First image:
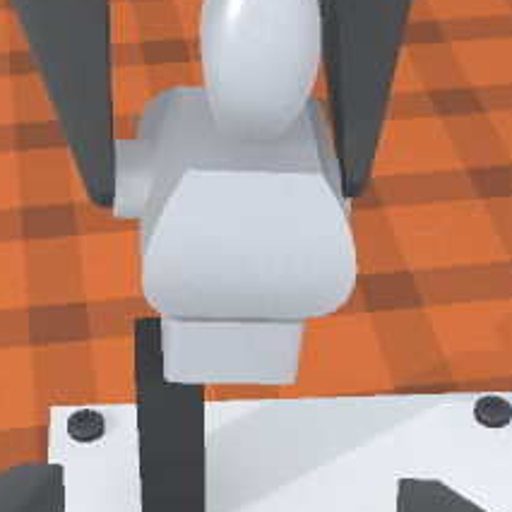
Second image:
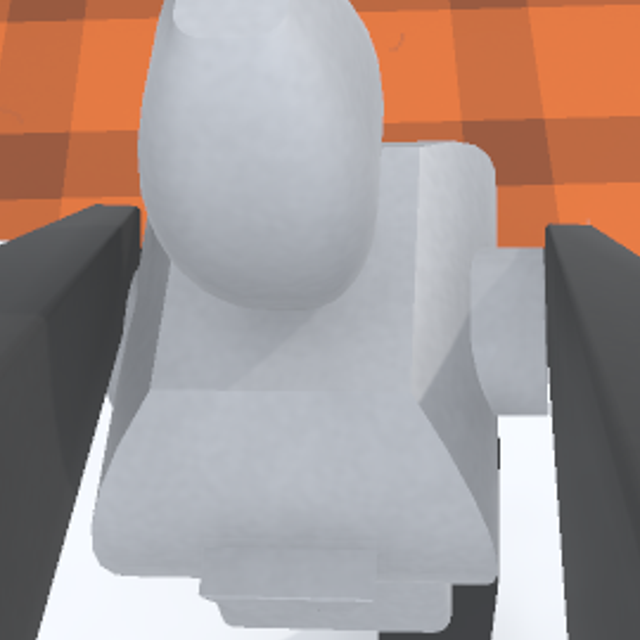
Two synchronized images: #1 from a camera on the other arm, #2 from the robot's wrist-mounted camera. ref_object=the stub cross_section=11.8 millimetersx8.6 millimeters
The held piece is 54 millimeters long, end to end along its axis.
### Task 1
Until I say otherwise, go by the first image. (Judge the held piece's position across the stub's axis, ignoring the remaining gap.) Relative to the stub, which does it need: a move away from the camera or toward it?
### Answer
toward
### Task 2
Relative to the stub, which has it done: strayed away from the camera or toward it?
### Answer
away
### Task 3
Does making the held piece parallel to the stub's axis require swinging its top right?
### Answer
No
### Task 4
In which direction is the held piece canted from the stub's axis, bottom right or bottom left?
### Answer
Left
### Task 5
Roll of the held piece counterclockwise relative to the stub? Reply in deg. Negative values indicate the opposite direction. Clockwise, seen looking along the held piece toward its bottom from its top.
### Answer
1
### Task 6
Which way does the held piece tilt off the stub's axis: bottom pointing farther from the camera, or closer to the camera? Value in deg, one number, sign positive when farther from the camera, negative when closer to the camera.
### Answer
-1
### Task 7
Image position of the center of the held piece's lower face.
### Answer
[225, 332]
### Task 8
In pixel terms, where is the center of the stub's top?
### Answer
[168, 347]
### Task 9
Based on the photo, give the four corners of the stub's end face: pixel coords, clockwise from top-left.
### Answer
[134, 318], [200, 316], [204, 378], [135, 380]
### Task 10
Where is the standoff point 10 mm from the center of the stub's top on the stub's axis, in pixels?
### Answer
[167, 287]
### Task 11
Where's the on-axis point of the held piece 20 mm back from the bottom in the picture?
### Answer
[239, 205]
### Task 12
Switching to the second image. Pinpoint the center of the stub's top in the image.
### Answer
[441, 504]
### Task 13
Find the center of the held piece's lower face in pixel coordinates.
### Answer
[343, 500]
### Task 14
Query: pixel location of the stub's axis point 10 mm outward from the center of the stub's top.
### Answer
[445, 438]
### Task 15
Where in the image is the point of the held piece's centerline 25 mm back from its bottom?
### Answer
[303, 315]
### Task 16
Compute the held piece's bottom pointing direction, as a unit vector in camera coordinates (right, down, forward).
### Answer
[0.10, 0.68, 0.72]
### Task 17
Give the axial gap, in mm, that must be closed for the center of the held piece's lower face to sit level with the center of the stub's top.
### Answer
1 mm
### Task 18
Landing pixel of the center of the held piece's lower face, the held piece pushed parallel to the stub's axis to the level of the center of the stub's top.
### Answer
[343, 509]
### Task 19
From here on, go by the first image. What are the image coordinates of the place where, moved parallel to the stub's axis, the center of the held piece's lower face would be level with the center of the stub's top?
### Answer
[225, 340]
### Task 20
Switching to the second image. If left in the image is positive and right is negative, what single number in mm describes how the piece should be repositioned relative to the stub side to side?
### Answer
-7 mm
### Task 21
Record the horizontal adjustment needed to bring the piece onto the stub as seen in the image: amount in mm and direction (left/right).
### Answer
7 mm right
